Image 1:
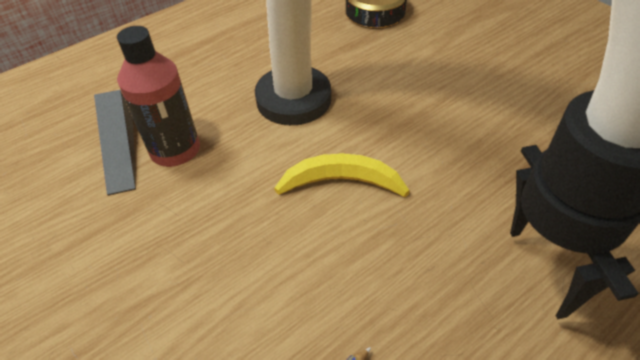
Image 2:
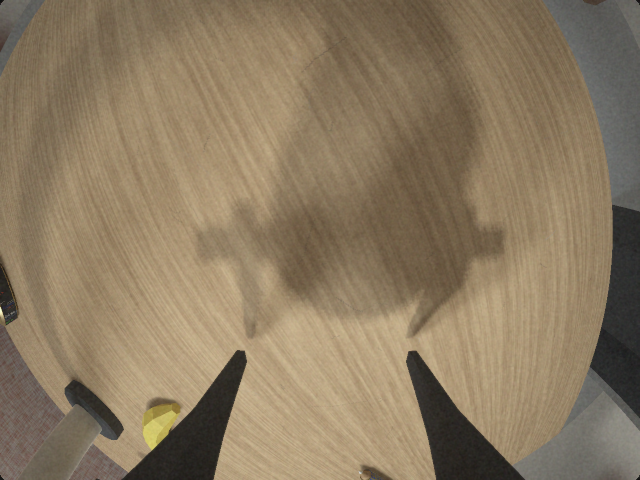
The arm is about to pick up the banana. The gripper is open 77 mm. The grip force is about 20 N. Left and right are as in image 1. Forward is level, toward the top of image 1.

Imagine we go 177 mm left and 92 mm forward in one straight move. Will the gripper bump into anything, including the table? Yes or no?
Yes
